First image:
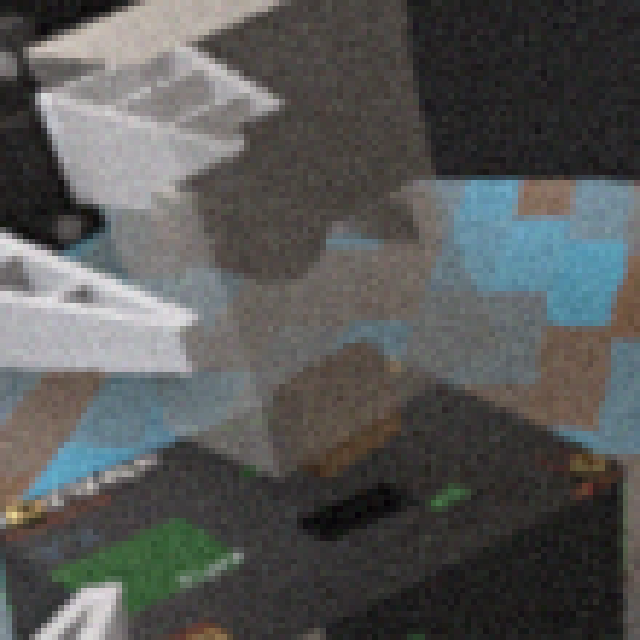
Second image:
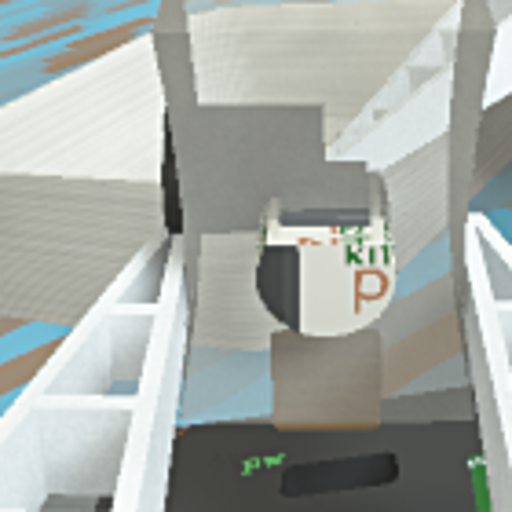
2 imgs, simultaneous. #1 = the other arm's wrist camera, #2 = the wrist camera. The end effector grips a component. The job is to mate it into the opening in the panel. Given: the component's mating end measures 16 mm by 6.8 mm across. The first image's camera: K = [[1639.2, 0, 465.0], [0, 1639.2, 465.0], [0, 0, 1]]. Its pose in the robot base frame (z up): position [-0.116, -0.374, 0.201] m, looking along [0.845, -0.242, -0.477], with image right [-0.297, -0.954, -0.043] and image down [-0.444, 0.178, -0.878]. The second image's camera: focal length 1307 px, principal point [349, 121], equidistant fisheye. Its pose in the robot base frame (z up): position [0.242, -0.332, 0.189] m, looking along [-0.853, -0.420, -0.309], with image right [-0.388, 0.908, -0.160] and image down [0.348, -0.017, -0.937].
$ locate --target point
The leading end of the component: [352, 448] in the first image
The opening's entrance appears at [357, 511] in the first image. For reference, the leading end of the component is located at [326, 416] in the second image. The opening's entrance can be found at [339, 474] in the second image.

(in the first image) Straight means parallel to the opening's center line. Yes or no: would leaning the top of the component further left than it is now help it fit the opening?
no
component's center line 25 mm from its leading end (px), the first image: [303, 297]
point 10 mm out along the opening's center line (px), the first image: [351, 453]
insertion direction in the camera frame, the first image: [0.04, 0.88, 0.48]
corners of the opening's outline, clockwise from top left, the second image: [281, 466], [396, 450], [399, 482], [279, 499]
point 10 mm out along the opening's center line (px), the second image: [328, 420]
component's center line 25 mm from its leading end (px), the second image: [325, 275]
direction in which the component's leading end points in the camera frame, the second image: [0.00, 0.91, 0.42]
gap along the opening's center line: 11 mm
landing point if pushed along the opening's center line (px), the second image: [338, 474]
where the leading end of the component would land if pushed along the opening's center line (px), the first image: [357, 511]
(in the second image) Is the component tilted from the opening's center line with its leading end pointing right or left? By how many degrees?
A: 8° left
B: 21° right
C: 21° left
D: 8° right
A
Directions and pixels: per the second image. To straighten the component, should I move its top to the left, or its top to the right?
Top to the left
